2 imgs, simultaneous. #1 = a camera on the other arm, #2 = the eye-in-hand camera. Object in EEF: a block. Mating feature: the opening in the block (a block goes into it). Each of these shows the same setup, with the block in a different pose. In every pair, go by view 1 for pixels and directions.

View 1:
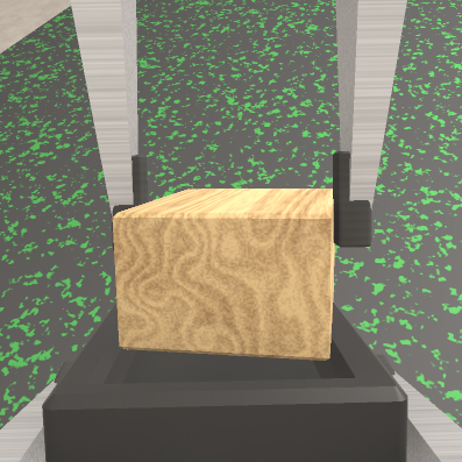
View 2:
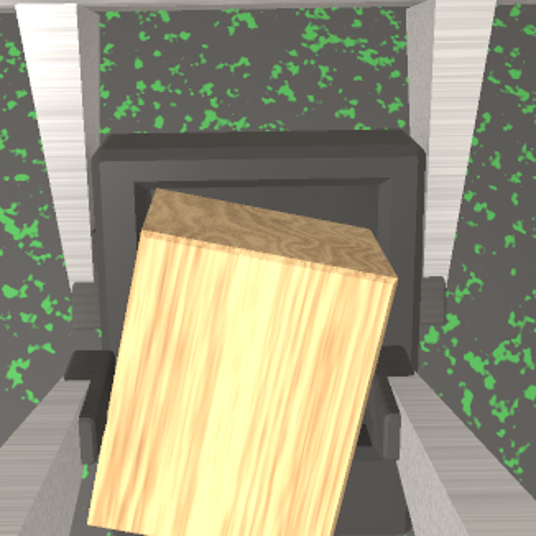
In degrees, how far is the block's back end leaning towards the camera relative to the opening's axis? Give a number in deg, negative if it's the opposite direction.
1

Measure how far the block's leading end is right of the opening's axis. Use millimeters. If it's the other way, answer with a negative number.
5.4

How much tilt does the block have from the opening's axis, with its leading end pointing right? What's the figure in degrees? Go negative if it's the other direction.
0

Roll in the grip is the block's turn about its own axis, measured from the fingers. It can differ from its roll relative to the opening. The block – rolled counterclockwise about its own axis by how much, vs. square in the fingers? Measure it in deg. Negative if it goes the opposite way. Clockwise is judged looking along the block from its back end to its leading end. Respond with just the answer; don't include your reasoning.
-12

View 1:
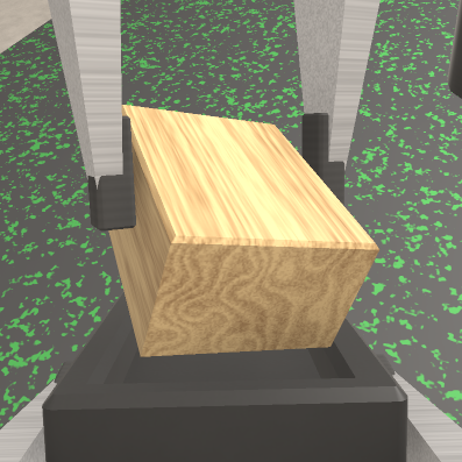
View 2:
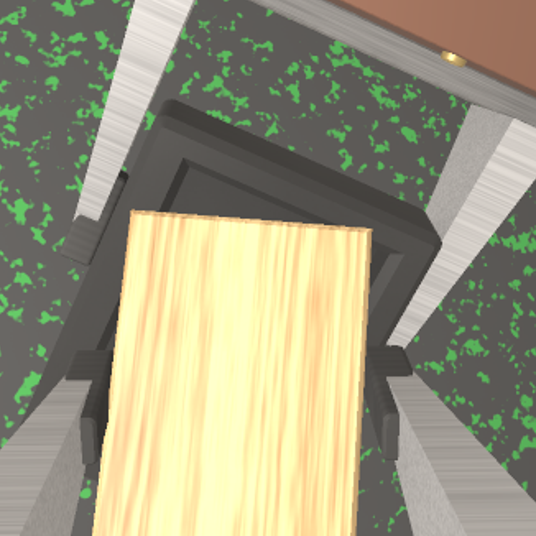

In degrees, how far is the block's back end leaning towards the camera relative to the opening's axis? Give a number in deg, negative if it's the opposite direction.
25

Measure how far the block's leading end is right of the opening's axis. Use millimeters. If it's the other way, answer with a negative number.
-3.5

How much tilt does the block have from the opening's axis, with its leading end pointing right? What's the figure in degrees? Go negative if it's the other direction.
-16

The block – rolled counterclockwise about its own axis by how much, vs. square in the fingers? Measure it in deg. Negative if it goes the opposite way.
-6

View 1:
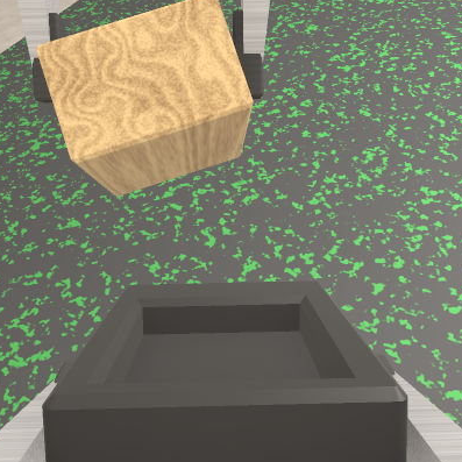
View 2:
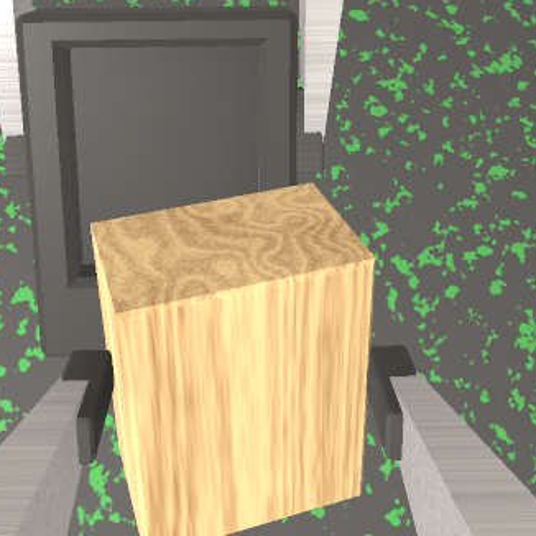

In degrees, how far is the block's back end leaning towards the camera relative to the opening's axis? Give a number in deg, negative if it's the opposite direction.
-13

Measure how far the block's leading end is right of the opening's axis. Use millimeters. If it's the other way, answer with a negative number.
-10.6

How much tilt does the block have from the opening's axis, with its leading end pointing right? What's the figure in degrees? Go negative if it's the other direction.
17

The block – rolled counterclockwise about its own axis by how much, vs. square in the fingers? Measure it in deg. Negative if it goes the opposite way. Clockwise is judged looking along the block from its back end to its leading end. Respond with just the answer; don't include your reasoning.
1

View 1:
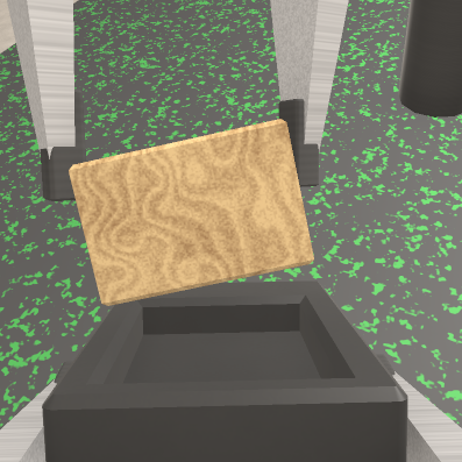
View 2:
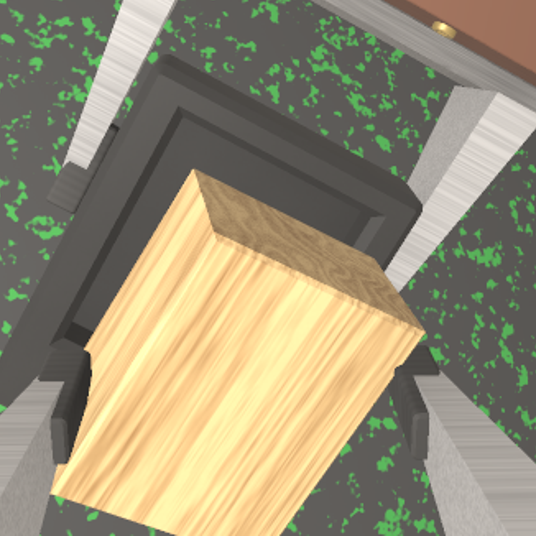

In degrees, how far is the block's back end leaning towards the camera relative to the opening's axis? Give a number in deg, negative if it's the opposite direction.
-1

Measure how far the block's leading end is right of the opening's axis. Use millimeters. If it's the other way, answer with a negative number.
-1.2

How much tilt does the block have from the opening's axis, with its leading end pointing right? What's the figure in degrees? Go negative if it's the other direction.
11

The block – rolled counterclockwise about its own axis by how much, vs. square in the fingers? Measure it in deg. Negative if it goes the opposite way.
-32
